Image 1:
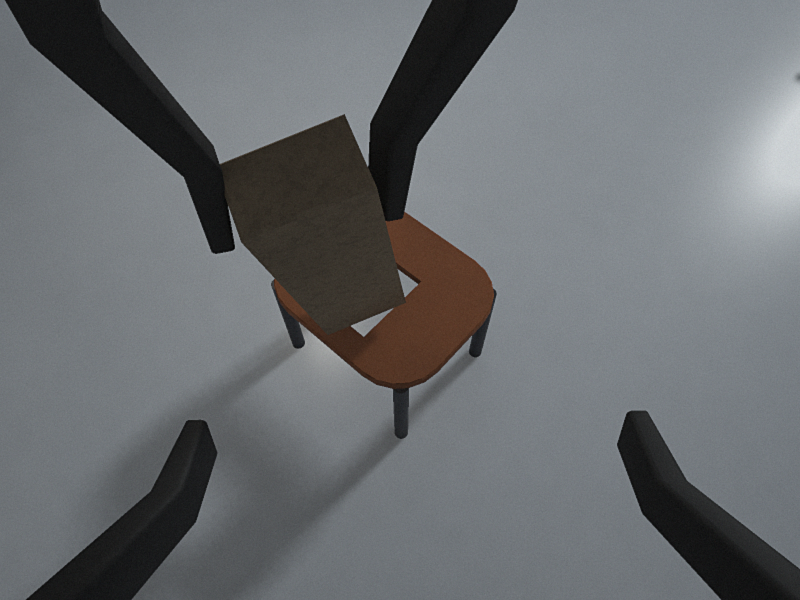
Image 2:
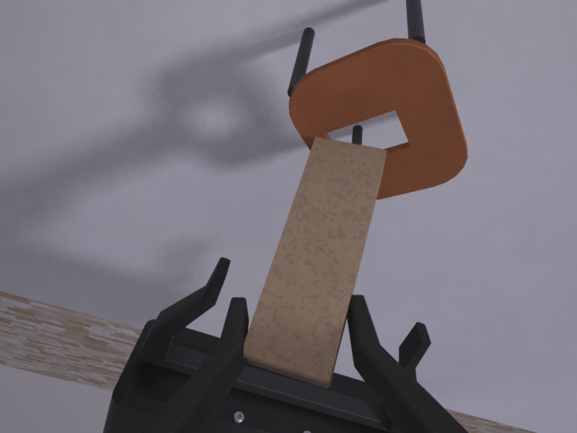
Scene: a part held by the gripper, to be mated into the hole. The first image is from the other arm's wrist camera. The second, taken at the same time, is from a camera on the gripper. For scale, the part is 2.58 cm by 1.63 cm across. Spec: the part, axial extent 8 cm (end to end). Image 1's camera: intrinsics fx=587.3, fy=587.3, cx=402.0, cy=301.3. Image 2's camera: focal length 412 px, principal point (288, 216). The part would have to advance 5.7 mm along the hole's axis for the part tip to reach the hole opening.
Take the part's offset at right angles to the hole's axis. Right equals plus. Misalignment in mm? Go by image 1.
-4.9 mm

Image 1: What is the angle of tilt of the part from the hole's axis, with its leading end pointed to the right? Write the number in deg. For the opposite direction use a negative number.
6

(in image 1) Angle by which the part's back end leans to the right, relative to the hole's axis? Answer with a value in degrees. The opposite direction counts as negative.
-6

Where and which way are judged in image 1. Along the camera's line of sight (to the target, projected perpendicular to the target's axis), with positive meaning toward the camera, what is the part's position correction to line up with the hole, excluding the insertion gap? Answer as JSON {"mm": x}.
{"mm": -4.2}

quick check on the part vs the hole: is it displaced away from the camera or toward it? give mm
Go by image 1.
toward the camera, 4.2 mm

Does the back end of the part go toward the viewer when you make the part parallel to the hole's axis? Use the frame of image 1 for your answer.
No

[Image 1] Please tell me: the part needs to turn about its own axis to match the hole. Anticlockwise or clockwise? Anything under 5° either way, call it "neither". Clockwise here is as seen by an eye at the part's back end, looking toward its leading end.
Anticlockwise

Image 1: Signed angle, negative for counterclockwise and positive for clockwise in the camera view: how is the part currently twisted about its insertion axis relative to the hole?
27°
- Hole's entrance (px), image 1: (373, 292)
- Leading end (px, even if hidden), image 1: (357, 295)
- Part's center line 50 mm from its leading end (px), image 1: (325, 236)
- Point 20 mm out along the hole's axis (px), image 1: (370, 256)
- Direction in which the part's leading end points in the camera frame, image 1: [0.07, 0.26, 0.96]
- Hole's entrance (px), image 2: (367, 140)
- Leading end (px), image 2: (350, 155)
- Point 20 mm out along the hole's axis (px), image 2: (365, 178)
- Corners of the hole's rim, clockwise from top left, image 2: (324, 133), (395, 110), (410, 147), (343, 166)
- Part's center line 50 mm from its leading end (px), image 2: (313, 279)
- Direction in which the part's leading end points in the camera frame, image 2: [0.30, -0.86, 0.41]
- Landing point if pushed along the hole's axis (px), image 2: (351, 145)
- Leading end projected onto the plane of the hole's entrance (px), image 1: (359, 305)
